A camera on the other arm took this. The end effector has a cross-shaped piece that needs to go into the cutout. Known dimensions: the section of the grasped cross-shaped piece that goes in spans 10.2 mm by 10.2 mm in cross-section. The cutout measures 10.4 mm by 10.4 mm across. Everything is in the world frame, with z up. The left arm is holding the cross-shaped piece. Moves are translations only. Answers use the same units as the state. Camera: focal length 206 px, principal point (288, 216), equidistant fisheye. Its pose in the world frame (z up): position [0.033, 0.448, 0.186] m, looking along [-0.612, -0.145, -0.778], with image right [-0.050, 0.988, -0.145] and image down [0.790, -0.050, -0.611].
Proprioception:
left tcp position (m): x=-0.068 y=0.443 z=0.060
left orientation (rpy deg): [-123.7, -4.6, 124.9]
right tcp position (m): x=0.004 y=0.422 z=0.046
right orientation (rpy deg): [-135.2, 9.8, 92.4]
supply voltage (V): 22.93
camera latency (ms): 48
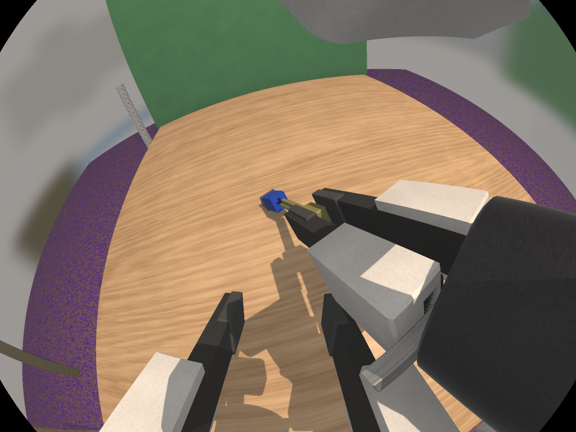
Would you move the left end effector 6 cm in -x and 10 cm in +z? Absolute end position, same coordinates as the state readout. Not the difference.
x=-0.128 y=0.443 z=0.160
